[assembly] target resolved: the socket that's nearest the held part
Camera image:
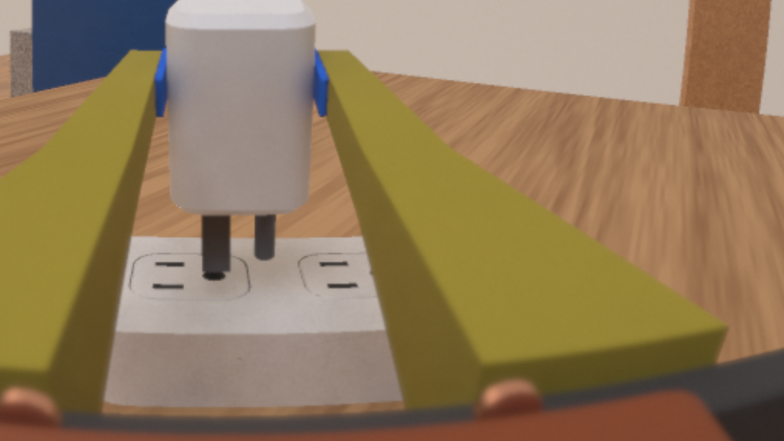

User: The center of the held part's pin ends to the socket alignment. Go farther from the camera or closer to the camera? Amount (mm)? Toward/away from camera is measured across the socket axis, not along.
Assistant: 8 mm farther
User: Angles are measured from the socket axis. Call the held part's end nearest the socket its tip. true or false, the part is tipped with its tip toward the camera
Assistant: false
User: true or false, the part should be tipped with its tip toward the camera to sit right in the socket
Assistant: true
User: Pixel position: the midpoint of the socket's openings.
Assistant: [189, 275]
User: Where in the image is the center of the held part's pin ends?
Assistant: [238, 256]
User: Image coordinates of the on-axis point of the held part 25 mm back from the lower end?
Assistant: [239, 159]
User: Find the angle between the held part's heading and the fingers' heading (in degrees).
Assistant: 90
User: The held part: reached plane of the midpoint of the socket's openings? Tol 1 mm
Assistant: no
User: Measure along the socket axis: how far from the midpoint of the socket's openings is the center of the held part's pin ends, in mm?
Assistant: 9 mm
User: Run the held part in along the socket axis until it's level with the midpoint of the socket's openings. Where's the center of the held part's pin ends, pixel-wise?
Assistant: [237, 291]
